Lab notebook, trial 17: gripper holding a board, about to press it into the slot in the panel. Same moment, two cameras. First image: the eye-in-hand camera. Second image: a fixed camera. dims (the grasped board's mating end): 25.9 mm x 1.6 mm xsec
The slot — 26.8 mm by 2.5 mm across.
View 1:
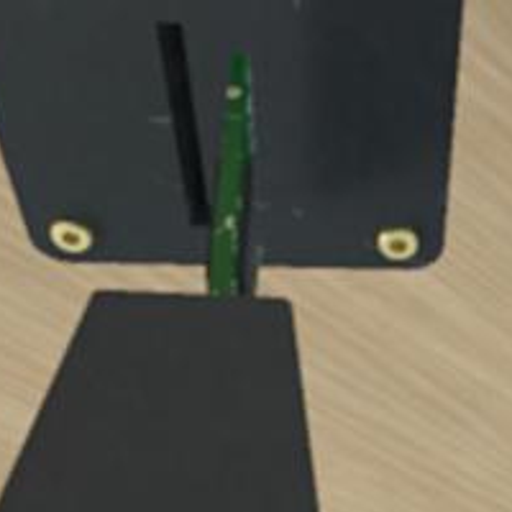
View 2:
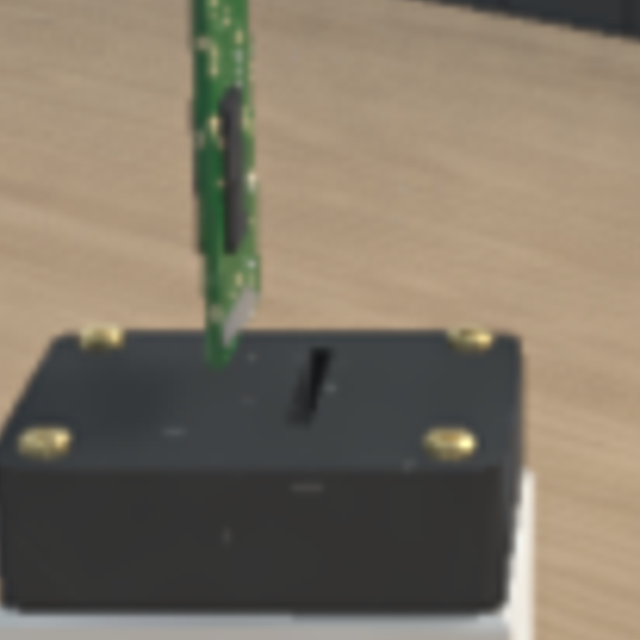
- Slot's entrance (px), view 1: (186, 133)
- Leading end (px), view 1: (247, 159)
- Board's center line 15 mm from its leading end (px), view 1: (238, 270)
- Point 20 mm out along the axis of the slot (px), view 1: (168, 277)
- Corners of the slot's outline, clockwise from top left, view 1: (155, 22), (181, 22), (212, 226), (190, 226)
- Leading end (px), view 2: (235, 334)
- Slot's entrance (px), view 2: (310, 384)
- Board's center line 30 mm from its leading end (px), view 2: (220, 15)
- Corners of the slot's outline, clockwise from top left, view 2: (309, 347), (334, 347), (310, 424), (283, 424)
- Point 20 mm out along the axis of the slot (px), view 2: (302, 179)
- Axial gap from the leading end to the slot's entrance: 0.55 cm
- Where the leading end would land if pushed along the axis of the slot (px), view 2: (237, 389)
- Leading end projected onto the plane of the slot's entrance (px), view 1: (251, 122)
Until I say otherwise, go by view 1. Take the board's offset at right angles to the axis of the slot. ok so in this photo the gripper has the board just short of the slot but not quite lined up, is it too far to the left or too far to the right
too far to the right
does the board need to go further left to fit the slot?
yes
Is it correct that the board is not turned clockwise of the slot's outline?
No
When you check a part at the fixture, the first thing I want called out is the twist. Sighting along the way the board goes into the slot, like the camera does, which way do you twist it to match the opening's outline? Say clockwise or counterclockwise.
counterclockwise
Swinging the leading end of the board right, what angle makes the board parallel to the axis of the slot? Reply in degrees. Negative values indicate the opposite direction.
0
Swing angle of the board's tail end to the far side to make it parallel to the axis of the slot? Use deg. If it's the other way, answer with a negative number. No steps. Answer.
0
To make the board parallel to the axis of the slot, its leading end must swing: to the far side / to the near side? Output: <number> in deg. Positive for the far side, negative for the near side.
0
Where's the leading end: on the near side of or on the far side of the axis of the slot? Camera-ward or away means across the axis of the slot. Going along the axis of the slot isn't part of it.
Near side
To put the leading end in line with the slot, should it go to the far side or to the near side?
Far side
